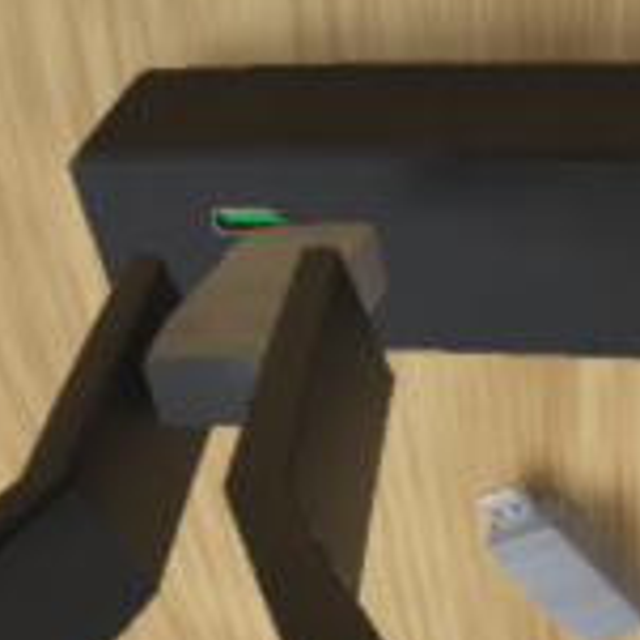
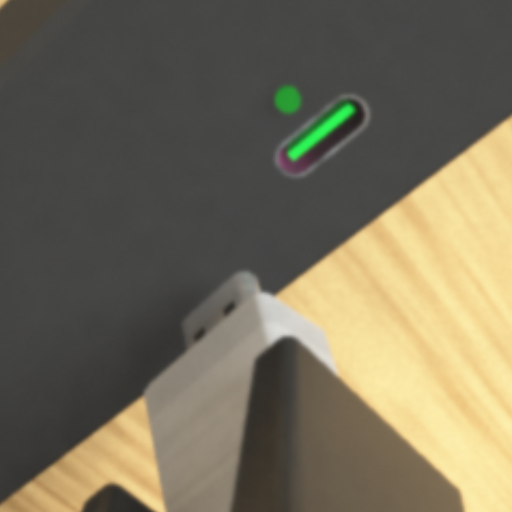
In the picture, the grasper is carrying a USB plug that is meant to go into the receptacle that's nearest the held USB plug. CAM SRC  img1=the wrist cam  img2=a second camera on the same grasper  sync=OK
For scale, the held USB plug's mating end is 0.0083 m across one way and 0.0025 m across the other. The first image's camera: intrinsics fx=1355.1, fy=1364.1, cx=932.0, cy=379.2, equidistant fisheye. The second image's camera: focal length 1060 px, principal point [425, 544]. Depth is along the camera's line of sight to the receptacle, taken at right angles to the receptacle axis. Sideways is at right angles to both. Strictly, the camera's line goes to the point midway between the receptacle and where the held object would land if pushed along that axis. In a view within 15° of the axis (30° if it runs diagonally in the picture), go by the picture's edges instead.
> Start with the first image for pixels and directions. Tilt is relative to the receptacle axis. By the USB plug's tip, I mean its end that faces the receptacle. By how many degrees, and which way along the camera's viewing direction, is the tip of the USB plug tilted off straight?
10° away from the camera
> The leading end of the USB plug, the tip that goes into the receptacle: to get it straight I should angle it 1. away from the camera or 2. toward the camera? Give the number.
2
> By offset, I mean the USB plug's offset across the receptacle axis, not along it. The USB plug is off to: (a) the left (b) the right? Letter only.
b
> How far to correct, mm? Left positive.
10.1 mm
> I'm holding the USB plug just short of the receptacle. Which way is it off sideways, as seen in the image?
Right.
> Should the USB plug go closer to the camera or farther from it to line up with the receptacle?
Farther
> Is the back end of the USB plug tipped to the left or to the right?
left
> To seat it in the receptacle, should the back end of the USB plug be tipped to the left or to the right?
right
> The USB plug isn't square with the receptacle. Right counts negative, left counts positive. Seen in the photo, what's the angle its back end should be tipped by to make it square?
-8°
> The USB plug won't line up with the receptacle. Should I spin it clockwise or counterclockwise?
Spin it 4° clockwise.
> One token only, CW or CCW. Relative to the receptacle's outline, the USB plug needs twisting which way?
CW
